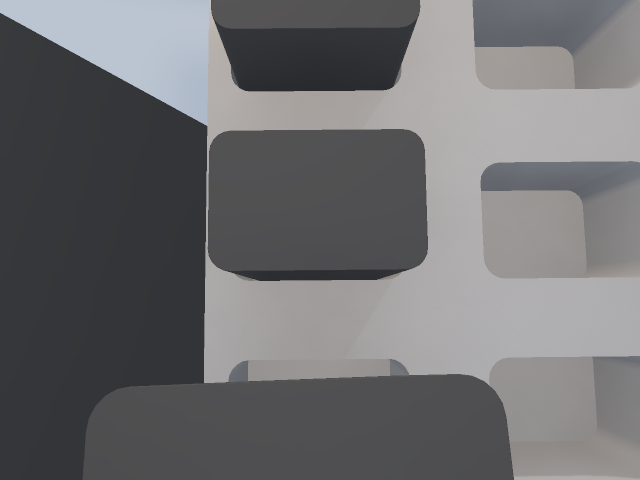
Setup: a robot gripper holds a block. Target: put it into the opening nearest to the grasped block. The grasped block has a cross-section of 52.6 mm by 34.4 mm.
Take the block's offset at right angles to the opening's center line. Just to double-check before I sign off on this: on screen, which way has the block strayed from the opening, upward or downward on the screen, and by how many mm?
Downward, 2.5 mm
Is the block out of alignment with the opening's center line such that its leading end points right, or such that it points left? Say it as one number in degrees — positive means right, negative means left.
+2
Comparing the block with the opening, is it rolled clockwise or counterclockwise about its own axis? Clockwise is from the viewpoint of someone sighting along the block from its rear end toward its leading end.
Counterclockwise
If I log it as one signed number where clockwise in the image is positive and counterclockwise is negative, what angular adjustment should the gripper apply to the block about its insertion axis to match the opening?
2°
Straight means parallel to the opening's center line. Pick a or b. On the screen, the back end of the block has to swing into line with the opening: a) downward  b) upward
a
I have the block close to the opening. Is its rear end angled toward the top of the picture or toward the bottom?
Top
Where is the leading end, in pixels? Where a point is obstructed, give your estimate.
[319, 444]
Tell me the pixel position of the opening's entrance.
[319, 421]
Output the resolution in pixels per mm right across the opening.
3.3
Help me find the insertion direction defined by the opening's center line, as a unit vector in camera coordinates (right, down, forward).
[0.00, 0.11, 0.99]
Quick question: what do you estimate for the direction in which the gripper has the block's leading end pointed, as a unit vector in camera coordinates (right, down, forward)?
[0.03, 0.25, 0.97]
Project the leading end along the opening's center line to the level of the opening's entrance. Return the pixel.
[319, 430]
